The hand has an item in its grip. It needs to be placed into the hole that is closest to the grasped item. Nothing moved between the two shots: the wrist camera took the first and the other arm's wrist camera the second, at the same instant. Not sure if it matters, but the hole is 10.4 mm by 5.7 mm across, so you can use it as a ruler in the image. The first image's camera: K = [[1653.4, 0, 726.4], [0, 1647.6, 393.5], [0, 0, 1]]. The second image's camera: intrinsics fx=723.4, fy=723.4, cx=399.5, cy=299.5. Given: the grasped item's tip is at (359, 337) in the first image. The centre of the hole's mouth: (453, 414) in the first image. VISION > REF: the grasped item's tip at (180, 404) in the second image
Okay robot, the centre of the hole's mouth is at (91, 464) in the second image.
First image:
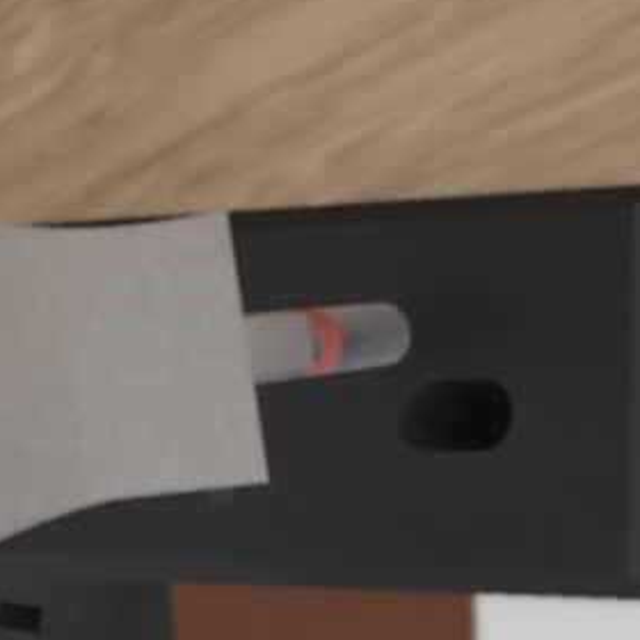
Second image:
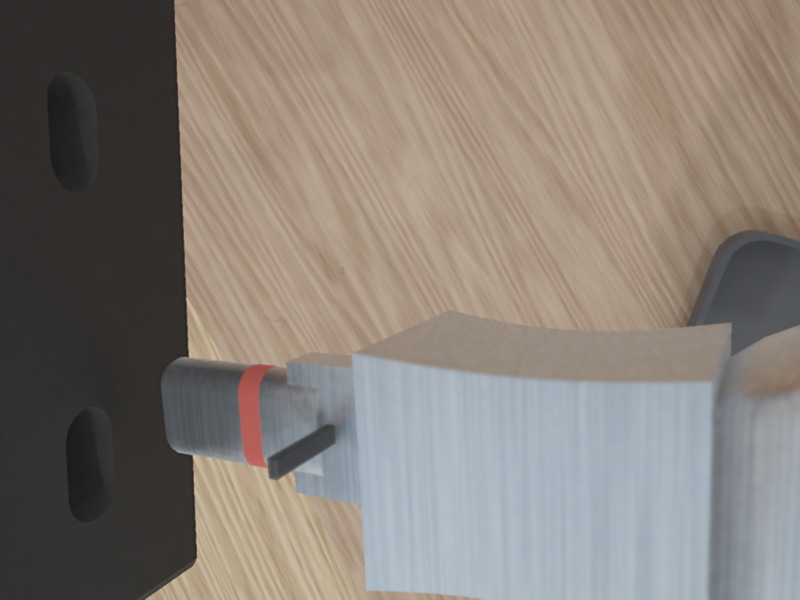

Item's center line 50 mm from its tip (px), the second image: (773, 485)
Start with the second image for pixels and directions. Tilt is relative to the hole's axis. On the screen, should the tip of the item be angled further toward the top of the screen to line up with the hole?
No
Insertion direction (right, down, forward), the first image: [0.38, 0.05, 0.92]
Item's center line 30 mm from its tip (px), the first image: (65, 371)
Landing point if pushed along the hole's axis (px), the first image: (403, 343)
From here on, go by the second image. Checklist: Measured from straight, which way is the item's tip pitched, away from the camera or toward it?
The tip is pitched 8° away from the camera.
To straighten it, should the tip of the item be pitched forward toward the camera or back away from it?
The tip should be pitched forward toward the camera.
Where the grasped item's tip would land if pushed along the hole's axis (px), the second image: (130, 401)
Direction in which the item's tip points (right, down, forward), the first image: [0.36, -0.10, 0.93]
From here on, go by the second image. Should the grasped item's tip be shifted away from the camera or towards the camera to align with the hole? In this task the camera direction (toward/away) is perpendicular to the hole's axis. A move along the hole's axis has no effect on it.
Towards
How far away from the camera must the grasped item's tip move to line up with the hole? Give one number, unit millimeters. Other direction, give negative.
-4
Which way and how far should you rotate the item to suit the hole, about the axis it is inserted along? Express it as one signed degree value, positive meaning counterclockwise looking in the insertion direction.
-6°
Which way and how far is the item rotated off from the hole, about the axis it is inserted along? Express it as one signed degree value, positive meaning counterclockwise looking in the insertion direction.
+6°
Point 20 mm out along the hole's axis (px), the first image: (289, 401)
